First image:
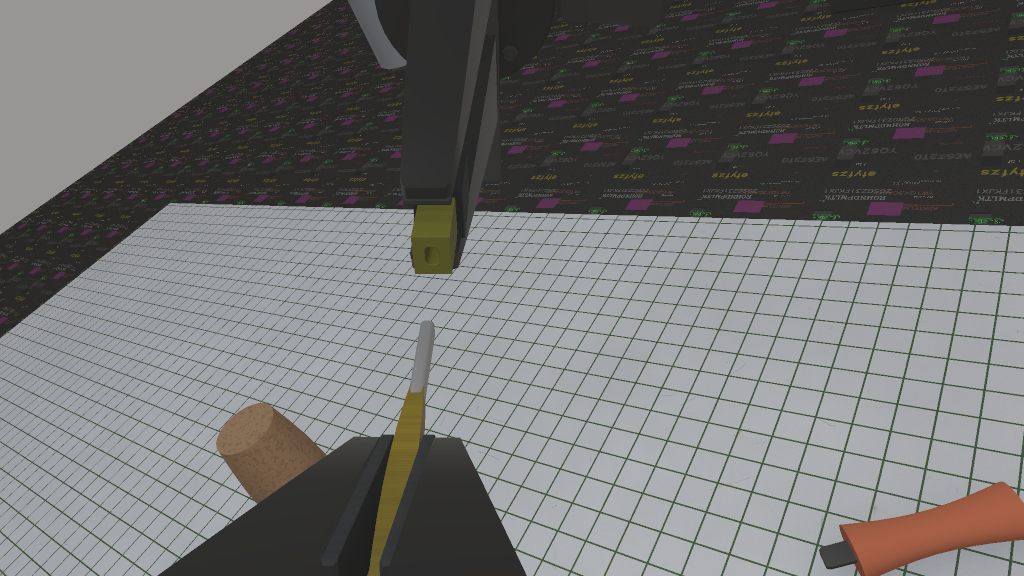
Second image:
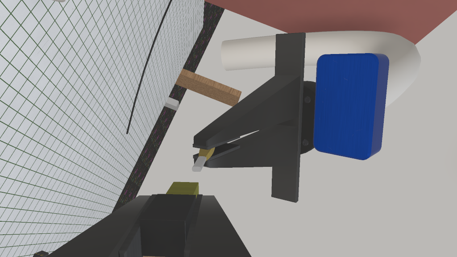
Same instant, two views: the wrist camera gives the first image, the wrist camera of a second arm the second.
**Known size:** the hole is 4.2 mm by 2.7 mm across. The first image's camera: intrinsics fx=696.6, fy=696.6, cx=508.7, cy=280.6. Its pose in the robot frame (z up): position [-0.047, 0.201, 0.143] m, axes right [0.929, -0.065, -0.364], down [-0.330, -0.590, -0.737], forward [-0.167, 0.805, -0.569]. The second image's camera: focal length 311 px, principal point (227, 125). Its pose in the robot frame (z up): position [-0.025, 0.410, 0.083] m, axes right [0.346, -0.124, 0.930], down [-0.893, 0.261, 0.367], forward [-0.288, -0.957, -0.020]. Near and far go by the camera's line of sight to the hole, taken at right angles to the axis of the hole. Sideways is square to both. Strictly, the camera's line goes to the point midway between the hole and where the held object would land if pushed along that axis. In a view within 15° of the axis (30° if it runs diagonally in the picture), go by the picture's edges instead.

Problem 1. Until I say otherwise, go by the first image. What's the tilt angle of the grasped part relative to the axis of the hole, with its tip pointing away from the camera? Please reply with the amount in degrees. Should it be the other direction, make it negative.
0
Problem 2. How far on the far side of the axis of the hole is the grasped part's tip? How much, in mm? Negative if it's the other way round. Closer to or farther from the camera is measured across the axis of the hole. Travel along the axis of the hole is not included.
-0.5
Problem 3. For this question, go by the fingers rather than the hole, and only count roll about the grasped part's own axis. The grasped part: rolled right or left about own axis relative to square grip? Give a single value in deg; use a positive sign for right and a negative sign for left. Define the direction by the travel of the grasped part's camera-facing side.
0
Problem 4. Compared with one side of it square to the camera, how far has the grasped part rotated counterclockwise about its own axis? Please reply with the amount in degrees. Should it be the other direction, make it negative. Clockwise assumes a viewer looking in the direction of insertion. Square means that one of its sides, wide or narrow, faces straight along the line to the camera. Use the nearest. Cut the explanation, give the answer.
11
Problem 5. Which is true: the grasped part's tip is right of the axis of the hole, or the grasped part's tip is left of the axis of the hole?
right
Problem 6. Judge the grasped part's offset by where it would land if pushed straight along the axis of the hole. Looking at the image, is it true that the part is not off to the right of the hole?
No
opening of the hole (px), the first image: (431, 256)
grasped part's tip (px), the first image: (428, 328)
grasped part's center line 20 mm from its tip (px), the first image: (413, 420)
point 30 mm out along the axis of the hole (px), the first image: (412, 369)
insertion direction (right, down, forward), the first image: [0.02, -0.63, 0.77]
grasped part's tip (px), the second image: (196, 169)
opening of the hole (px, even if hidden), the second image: (186, 192)
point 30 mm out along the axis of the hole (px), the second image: (199, 165)
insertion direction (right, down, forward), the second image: [-0.07, 0.18, -0.98]
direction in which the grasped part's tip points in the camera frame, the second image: [-0.07, 0.18, -0.98]
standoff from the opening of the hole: 20.5 mm
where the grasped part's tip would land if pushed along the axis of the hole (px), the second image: (186, 188)
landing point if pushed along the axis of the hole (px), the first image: (439, 255)
